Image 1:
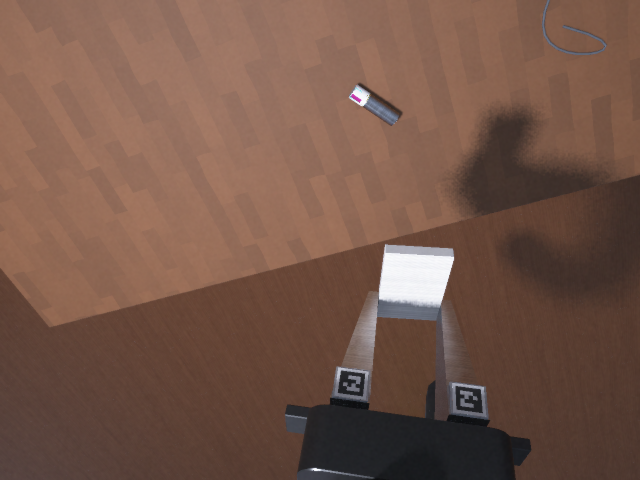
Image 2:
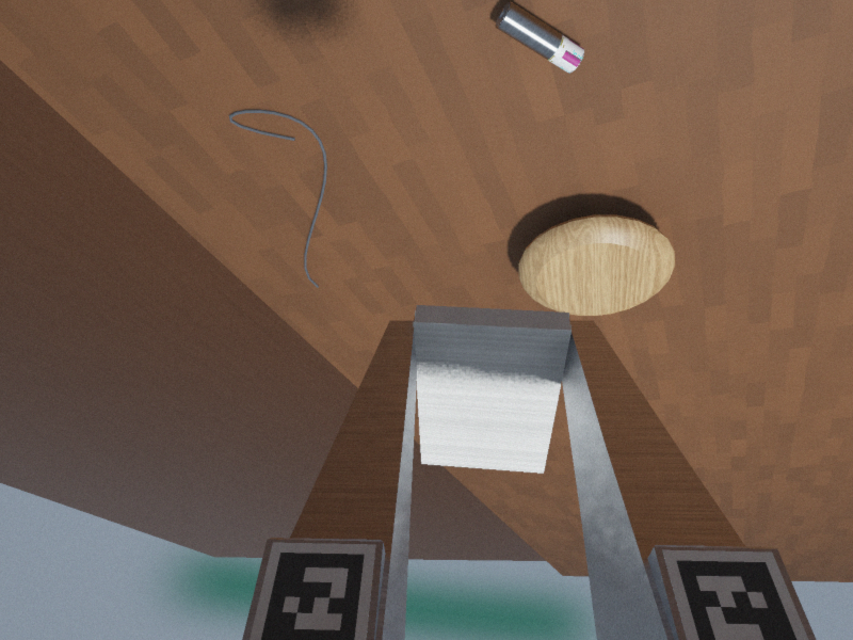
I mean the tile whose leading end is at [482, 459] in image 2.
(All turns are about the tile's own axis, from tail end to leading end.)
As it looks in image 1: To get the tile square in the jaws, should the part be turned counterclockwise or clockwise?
clockwise

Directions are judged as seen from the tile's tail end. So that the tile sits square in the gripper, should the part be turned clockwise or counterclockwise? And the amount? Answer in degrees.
counterclockwise, 4°
